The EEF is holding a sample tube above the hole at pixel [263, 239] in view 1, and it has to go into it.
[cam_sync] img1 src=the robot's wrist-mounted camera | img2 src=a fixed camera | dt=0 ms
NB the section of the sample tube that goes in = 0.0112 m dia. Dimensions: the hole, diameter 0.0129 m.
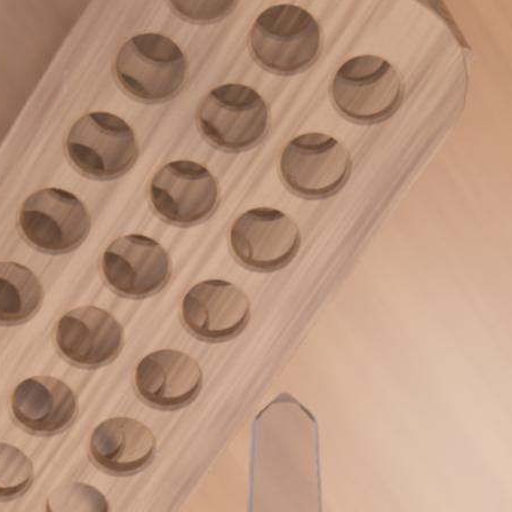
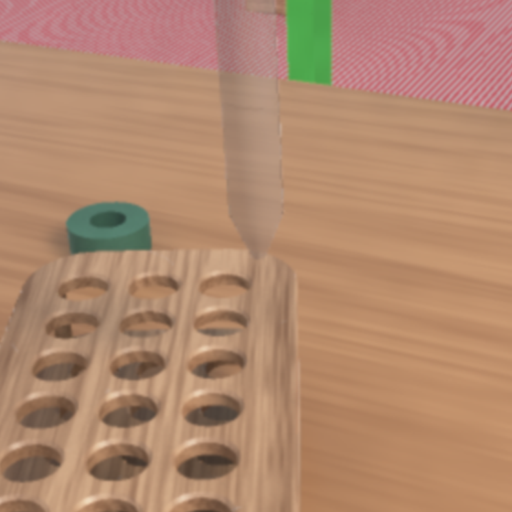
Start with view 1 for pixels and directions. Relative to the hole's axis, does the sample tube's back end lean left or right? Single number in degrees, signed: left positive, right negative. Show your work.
Tip at (284, 399)
20 mm back along its center line: (284, 467)
If it were straight, that would be at (285, 469)
The difference has a component of 0.8 px left
At about 6.38 px/mm, that's 0.8 / 6.38 = 0.1 mm
Its back end leans asin(0.1 / 20) = 0° that way
So: 0
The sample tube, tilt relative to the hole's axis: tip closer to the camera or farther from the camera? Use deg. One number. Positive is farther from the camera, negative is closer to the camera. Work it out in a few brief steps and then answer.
Tip at (284, 399)
20 mm back along its center line: (284, 467)
If it were straight, that would be at (285, 469)
The difference has a component of 1.6 px closer to the camera
At about 5.51 px/mm, that's 1.6 / 5.51 = 0.3 mm
Its back end leans asin(0.3 / 20) = 1° that way, so its tip points farther from the camera
So: 1
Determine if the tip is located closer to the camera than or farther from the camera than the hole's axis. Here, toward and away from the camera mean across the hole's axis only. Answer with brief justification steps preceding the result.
View 1: tip at (284, 399), hole at (263, 239)
View 2: tip at (258, 256), hole at (215, 361)
Let g be the gap along the axis, d the offset away from view 1's camera, and s the offset to the right in view 1
s ≈ 4.0 mm
In view 1 it looks 27.3 mm out along the axis: 0.42 g + 0.91 d - 0.02 s = 27.3
In view 2 it looks 21.0 mm out along the axis: 0.84 g - 0.48 d + 0.24 s = 21.0
Solving: g = 32.5 mm, d = 15.1 mm
So: Farther
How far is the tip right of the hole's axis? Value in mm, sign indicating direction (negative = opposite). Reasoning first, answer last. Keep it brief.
Tip at (284, 399), hole at (263, 239)
Gap along the axis ≈ 32.6 mm
Pushed straight in, it lands at (283, 309)
Its miss has a component of 20.3 px right
Scale that way ≈ 5.08 px/mm
Offset = 20.3 / 5.08 = 4.0 mm
So: 4.0
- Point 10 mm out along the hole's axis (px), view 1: (262, 261)
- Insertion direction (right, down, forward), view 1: [-0.05, -0.29, 0.96]
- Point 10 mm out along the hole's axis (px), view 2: (213, 324)
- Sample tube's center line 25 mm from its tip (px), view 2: (252, 141)
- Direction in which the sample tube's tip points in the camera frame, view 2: [0.04, 0.82, 0.58]
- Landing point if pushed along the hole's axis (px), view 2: (264, 386)
